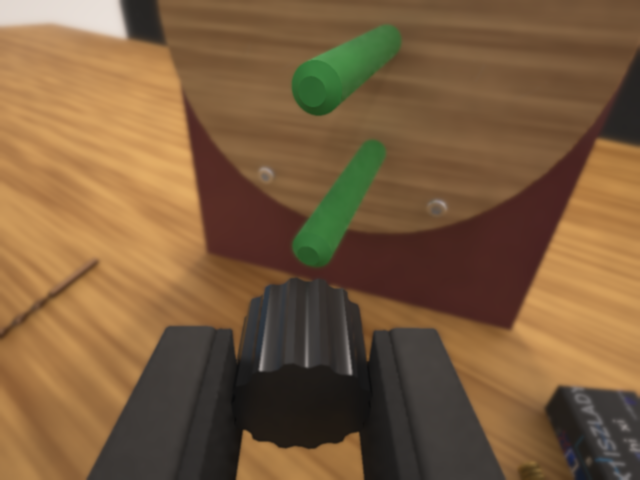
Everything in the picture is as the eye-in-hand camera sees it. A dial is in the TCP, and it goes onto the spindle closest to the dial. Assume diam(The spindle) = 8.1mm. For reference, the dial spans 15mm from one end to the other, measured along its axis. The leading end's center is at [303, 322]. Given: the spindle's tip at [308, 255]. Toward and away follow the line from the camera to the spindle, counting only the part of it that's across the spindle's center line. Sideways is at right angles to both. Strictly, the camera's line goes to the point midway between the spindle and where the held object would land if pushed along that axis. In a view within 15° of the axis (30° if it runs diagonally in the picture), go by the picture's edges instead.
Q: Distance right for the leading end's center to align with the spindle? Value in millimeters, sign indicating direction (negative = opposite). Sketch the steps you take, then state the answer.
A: Leading end at [303, 322], spindle at [308, 255]
Gap along the axis ≈ 14.4 mm
Pushed straight on, it lands at [330, 269]
Its miss has a component of 26.3 px right
Scale that way ≈ 5.29 px/mm
Offset = 26.3 / 5.29 = 5.0 mm
=> -5.0
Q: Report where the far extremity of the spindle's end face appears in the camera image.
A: [304, 263]
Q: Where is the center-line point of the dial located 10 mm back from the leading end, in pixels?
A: [302, 375]
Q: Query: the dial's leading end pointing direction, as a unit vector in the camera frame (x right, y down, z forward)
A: [-0.03, -0.55, 0.83]
